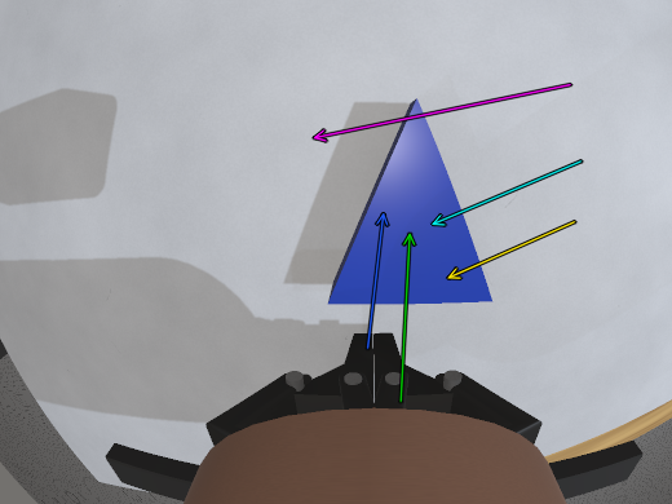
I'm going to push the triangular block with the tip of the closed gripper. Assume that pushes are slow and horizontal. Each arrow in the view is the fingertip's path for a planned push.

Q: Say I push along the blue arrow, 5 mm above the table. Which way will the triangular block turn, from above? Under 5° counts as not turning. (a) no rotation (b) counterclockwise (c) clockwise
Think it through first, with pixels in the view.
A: The push goes from (367, 348) to (383, 214).
In the view, it goes mostly up.
The center of mass is at (411, 233).
The push's line passes left of the center of mass.
Pushing up, left of the center of mass, turns it clockwise.
Answer: c
